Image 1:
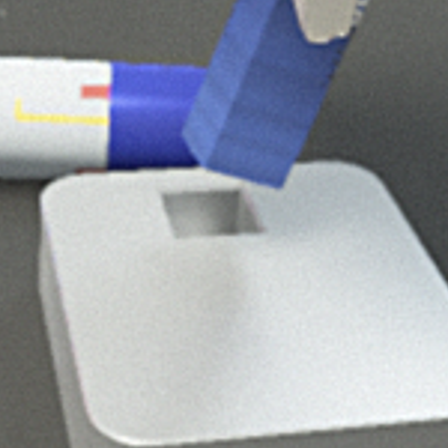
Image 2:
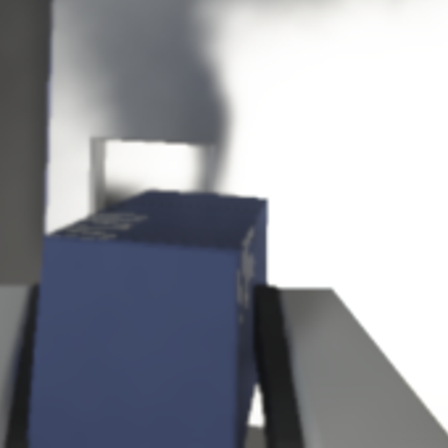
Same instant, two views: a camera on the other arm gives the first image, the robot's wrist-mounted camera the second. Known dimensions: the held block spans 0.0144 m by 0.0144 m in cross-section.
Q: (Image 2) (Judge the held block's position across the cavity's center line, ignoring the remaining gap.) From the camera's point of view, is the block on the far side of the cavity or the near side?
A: The near side

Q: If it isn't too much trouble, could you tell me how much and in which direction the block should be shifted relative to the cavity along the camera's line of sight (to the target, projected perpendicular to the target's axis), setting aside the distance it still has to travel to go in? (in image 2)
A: 1.0 mm away from the camera

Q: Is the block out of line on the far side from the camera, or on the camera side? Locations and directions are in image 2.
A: On the camera side, 1.0 mm.

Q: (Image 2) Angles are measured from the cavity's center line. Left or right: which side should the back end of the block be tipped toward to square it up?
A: Right

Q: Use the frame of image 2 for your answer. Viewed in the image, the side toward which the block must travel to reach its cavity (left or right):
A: Left

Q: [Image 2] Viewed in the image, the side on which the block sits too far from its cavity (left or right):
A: Right

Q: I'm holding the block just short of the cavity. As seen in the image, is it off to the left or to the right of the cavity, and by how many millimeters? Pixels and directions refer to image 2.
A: To the right, 7.8 mm

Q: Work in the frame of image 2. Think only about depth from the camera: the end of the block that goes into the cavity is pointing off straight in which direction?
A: Away from the camera

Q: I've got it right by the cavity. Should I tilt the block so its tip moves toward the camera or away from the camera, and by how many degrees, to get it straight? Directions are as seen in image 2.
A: Tip toward the camera, 19°
